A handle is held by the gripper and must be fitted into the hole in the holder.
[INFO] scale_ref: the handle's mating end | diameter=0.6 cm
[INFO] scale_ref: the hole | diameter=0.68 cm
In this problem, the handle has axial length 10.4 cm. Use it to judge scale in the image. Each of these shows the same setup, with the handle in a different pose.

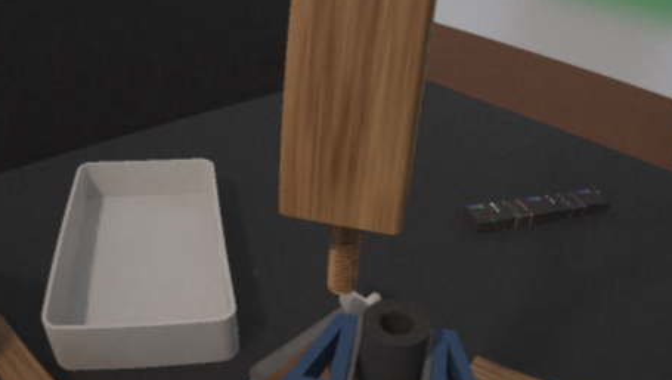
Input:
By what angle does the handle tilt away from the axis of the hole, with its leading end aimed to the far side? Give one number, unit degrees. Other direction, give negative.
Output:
0
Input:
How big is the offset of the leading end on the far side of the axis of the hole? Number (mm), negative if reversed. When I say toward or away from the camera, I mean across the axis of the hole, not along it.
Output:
4.7
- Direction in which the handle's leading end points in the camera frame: [-0.15, 0.92, 0.36]

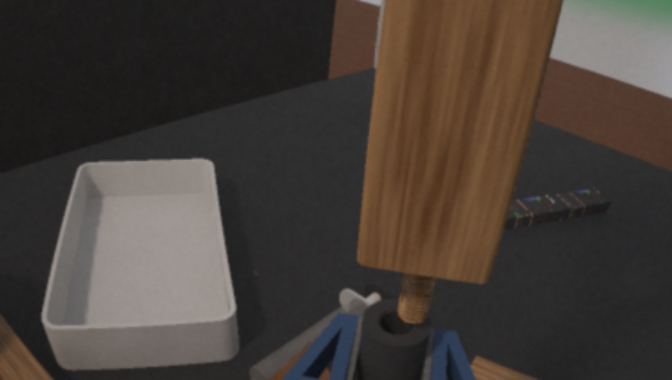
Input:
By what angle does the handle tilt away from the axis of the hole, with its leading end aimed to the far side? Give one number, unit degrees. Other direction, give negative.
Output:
8
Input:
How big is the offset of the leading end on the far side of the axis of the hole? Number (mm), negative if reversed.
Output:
-0.6
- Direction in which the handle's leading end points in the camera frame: [-0.15, 0.86, 0.49]

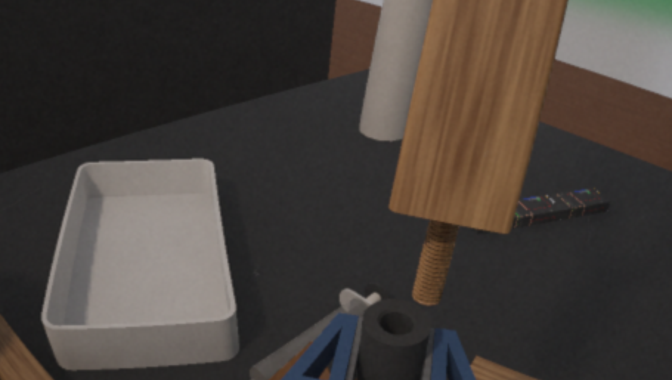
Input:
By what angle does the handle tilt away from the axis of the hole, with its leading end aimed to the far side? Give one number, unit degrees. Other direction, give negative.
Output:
-8
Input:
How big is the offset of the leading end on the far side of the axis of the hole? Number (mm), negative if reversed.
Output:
3.4
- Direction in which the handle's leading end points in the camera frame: [-0.21, 0.95, 0.23]

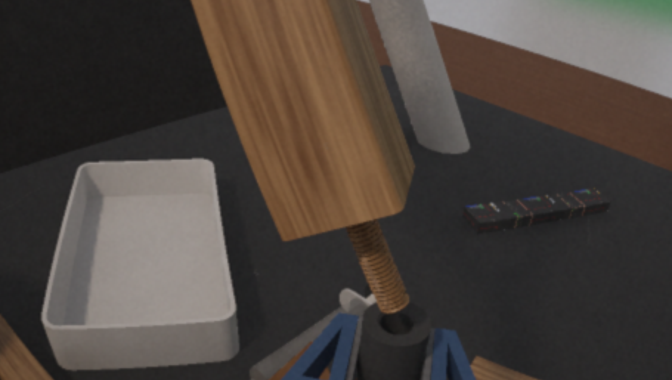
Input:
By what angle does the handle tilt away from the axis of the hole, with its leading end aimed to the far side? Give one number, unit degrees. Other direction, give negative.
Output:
-7
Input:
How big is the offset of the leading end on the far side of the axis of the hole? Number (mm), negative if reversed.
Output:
-3.9
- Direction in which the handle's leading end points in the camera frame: [0.30, 0.93, 0.23]

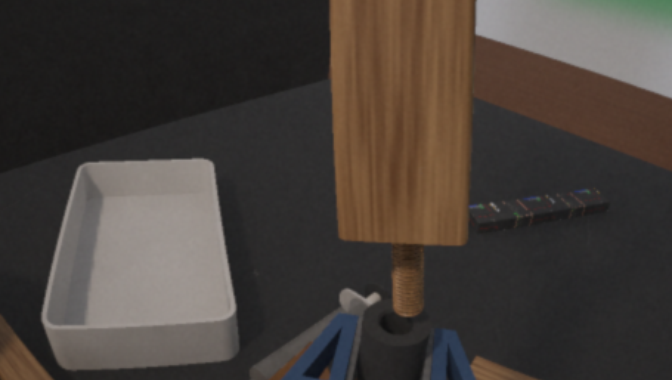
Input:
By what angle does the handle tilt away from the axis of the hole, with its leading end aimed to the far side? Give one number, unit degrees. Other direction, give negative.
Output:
-2
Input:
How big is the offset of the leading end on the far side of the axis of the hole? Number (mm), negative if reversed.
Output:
0.5
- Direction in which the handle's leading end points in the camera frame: [-0.02, 0.94, 0.33]

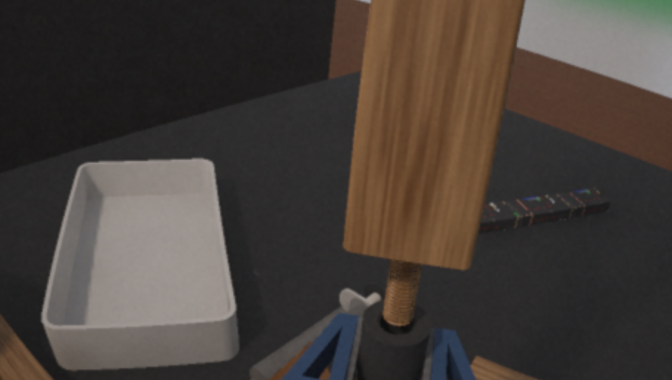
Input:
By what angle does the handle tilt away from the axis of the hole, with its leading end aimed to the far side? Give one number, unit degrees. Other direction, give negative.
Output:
0
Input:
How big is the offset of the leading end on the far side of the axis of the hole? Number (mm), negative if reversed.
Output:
0.0
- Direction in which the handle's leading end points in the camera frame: [-0.15, 0.92, 0.36]

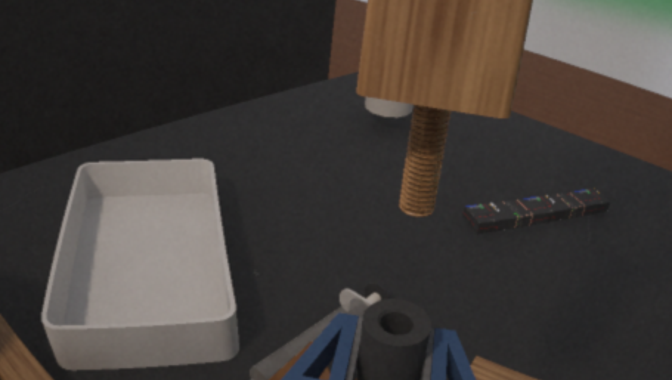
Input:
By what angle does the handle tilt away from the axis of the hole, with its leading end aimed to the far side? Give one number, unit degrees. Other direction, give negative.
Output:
0
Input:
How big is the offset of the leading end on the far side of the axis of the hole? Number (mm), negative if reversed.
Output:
-3.4
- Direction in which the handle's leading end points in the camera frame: [-0.15, 0.92, 0.36]

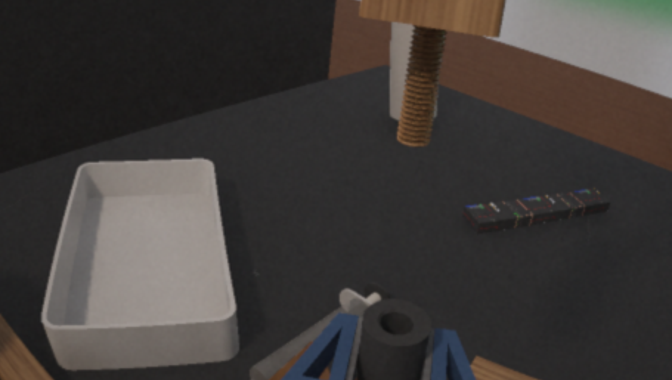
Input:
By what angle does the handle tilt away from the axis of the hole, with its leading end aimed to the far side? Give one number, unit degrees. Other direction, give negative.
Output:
-2
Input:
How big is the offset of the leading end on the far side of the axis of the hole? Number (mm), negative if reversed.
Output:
5.7
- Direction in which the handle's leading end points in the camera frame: [-0.15, 0.93, 0.32]
